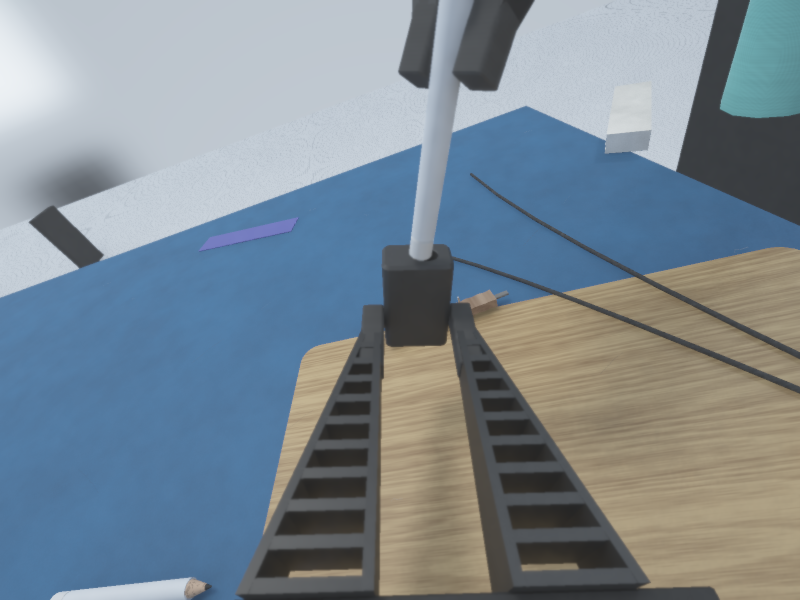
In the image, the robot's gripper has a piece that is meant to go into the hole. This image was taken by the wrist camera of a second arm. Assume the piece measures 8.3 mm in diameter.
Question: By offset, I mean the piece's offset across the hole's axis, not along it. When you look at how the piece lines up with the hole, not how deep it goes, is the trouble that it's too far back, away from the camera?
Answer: No
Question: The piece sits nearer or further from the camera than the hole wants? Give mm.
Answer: Nearer, 5.7 mm.
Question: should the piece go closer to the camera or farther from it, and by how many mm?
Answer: farther from the camera, 5.7 mm
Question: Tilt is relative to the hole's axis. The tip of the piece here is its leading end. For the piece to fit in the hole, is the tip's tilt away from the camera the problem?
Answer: Yes
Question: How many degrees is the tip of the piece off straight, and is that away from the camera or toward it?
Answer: 3.3°, away from the camera
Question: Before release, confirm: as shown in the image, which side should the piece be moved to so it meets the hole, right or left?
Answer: Right
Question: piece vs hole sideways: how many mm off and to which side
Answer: 2.6 mm, left
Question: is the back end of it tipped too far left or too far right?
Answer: right
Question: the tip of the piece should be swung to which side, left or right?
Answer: right
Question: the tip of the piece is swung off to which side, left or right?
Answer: left
